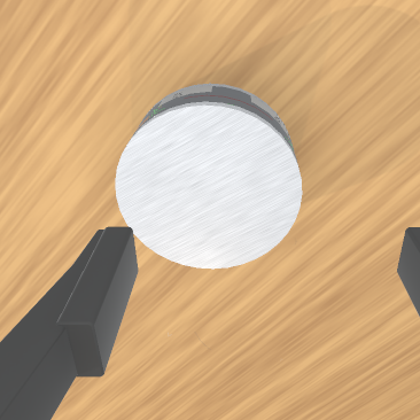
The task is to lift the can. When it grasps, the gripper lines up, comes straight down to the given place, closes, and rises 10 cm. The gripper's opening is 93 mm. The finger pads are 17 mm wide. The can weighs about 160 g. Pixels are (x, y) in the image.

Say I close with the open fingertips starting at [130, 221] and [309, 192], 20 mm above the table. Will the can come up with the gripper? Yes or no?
Yes
